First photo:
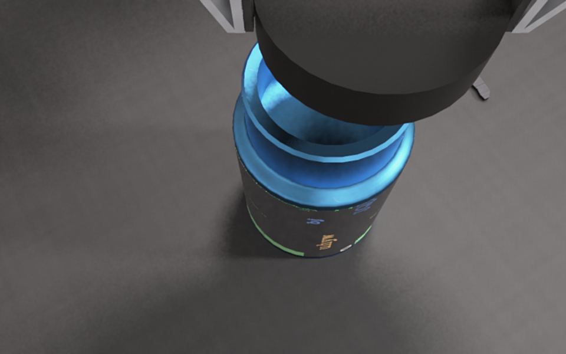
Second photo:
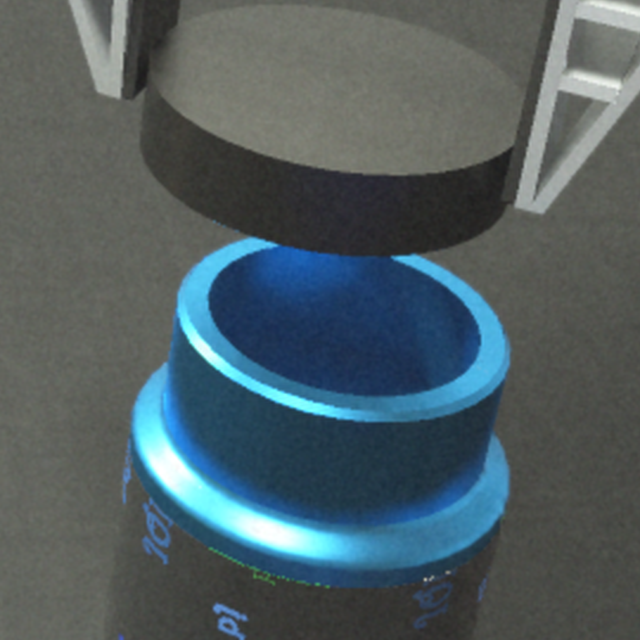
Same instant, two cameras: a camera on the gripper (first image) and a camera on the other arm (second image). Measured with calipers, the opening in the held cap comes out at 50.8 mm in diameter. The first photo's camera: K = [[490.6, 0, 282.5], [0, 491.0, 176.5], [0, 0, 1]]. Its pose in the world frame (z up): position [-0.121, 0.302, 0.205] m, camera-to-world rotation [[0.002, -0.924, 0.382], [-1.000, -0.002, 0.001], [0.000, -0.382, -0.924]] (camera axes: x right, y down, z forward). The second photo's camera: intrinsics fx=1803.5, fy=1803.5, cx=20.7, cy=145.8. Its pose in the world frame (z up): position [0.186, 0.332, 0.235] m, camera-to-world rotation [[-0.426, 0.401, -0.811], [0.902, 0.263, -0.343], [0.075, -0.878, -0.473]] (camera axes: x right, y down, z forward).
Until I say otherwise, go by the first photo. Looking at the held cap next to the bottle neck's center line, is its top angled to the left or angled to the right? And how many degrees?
0°

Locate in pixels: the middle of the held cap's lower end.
(371, 24)

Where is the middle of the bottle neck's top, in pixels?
(330, 79)

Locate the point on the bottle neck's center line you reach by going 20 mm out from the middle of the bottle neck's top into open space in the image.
(337, 32)

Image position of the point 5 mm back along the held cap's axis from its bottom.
(374, 9)

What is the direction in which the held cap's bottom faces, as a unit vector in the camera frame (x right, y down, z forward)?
[0.00, 0.38, 0.92]

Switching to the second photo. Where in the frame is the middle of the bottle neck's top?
(343, 315)

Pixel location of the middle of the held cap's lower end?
(322, 160)

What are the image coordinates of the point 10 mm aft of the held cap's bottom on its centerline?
(333, 99)

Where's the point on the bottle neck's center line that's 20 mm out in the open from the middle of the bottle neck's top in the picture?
(365, 199)

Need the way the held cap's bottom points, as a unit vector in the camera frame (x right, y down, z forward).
[-0.08, 0.88, 0.47]

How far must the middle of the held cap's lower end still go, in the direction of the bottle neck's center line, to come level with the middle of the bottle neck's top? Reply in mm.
23.8 mm

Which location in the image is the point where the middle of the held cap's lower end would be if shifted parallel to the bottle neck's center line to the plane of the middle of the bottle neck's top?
(298, 298)

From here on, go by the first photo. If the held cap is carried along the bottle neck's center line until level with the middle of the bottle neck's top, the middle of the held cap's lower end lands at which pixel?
(356, 82)

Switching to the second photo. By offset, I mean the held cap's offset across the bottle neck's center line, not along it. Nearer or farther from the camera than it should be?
farther
